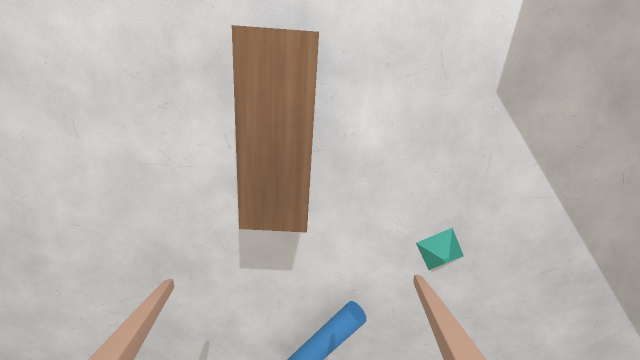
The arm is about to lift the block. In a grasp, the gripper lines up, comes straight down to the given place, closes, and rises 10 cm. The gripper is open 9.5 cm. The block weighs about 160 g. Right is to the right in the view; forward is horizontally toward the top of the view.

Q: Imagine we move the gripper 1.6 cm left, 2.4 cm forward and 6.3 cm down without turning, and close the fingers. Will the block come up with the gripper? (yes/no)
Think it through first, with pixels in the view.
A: Open fingertips: (184, 170) and (357, 167)
Their height above the table: 6.1 cm
Way in: clear.
Between the pads: nothing. They close 0.6 cm short of it.
Answer: no

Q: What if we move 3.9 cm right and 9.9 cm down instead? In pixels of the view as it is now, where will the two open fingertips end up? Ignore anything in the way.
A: (290, 183) and (428, 181)

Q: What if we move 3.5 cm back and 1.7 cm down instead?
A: (201, 315) and (395, 312)

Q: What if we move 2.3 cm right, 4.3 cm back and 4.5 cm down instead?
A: (259, 288) and (422, 285)

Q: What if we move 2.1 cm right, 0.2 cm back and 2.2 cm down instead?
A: (239, 253) and (443, 250)
